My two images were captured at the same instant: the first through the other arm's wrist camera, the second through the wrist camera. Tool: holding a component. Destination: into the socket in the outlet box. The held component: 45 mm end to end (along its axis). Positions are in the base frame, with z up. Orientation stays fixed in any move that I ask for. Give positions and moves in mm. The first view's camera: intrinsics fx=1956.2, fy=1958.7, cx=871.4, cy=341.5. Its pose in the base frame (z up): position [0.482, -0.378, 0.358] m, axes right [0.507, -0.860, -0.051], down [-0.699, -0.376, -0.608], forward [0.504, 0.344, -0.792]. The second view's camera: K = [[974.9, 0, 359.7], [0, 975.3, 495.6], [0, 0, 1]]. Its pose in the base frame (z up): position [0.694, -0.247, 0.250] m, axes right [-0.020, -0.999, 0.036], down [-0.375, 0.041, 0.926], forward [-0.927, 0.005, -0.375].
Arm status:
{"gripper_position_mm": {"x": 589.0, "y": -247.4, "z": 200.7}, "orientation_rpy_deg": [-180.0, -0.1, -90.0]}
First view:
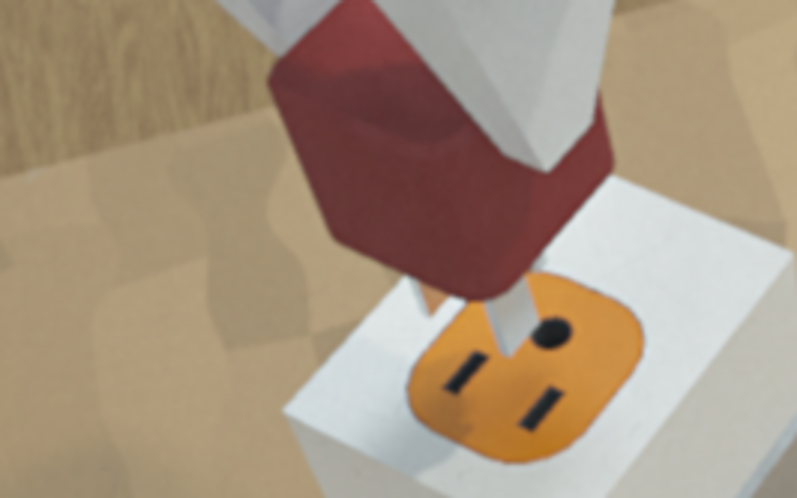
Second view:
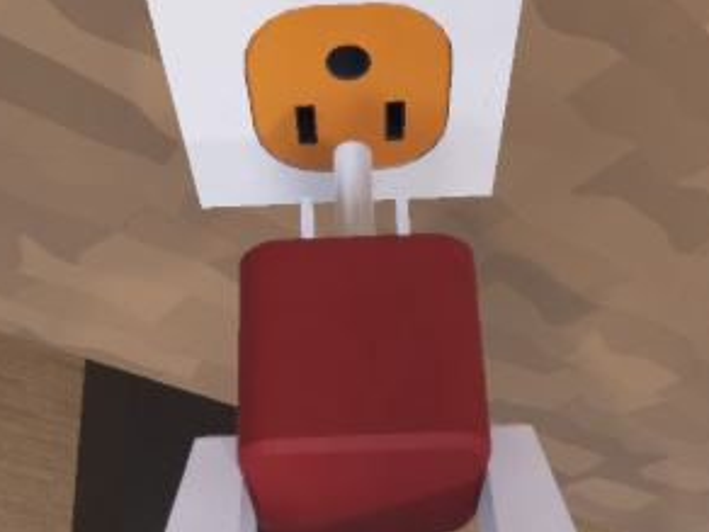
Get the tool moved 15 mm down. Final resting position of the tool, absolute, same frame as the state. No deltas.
{"x": 589.0, "y": -247.4, "z": 185.7}
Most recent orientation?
[-180.0, -0.1, -90.0]
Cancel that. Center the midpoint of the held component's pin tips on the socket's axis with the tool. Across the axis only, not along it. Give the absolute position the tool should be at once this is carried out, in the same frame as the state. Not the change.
{"x": 588.9, "y": -247.4, "z": 200.7}
